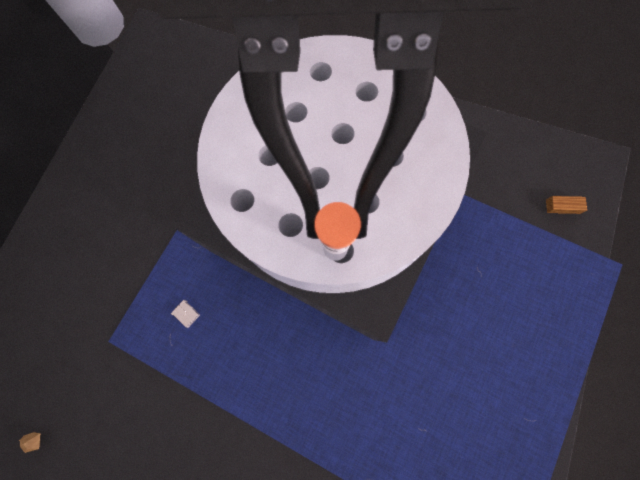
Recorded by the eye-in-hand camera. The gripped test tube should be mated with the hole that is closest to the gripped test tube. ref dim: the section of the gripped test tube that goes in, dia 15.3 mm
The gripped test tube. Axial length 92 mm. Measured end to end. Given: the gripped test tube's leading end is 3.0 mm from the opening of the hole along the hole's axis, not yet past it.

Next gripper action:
Swing the gripped test tube's back end 6° toward the top of the picture, pivoting on its tip. Move the gripped test tube 4 mm right and 1 mm toward the bottom of the picture. Then slide it straight in.
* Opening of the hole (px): (341, 250)
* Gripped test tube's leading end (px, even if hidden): (335, 249)
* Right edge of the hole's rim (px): (354, 250)
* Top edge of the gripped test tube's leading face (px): (335, 238)
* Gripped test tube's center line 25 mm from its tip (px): (335, 244)
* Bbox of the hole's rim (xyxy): [328, 238, 354, 263]
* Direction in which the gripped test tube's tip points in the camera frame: [0.03, 0.13, 0.99]
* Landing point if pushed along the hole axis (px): (335, 249)
